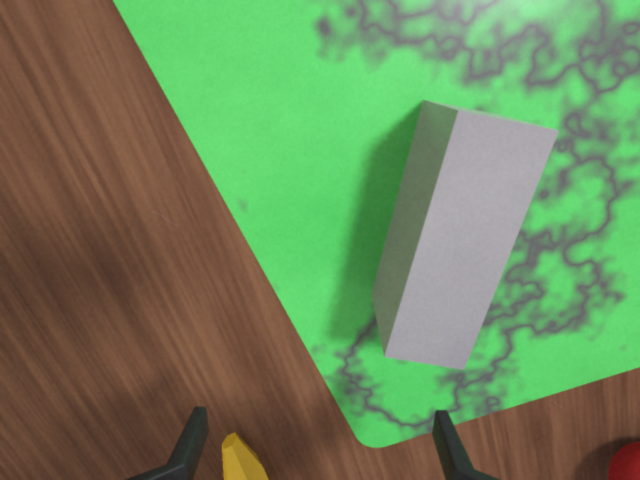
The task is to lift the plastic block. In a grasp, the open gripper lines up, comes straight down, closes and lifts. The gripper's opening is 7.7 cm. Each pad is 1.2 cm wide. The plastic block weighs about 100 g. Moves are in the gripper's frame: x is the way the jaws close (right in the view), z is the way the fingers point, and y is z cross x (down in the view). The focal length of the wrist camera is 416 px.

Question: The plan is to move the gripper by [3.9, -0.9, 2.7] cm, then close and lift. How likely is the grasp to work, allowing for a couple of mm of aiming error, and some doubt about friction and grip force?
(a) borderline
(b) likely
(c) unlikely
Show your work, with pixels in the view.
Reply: Open fingertips: [322, 351] and [518, 354]
Their height above the table: 3.3 cm
Way in: clear.
The fingers overlap it by 1.2 cm from their tips.
They meet a corner or a slope.
That's too steep for friction to hold.
Answer: c

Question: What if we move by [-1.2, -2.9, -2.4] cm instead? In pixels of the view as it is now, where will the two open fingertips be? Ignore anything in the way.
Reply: [129, 406] and [422, 410]

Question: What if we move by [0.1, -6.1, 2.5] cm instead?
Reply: [211, 226] and [437, 229]
